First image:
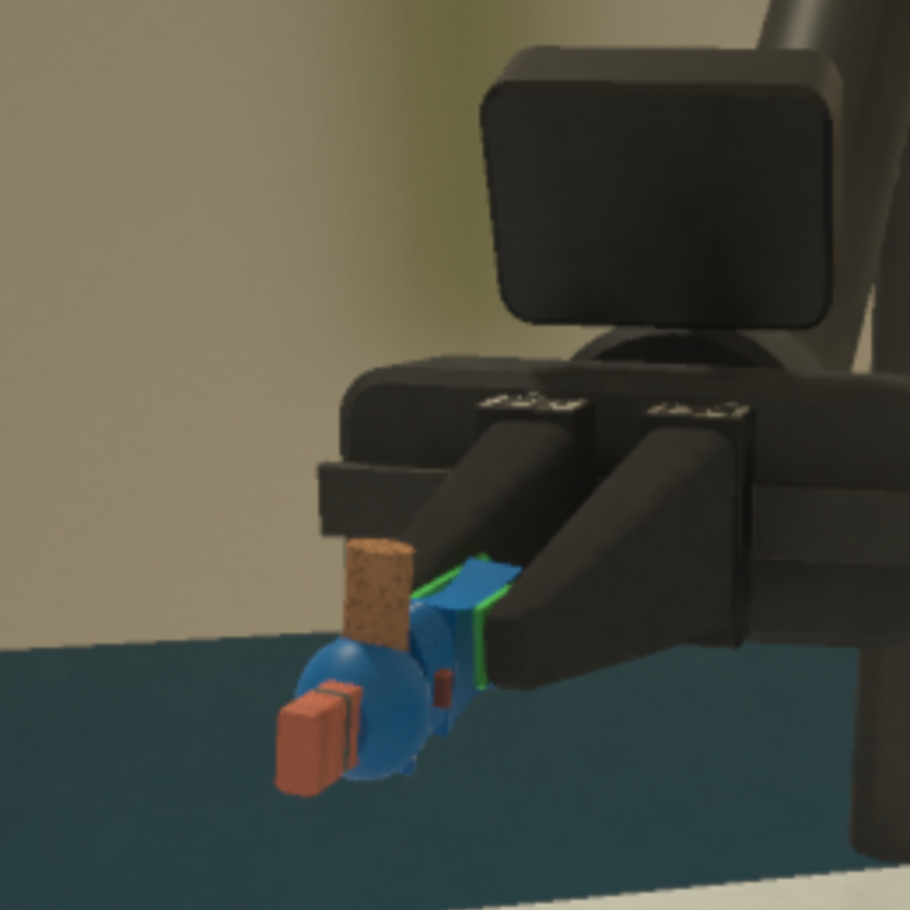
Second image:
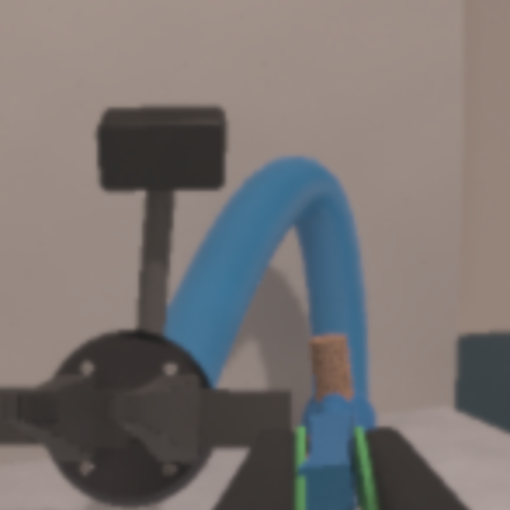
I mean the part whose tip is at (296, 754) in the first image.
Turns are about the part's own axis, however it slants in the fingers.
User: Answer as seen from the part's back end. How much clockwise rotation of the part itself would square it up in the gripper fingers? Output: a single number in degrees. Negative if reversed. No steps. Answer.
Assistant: 7
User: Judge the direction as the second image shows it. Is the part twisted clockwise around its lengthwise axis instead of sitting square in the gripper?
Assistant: No
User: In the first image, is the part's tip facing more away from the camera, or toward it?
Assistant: Toward
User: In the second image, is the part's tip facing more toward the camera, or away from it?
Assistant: Away
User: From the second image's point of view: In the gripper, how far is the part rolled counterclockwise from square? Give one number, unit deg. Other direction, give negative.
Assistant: 7
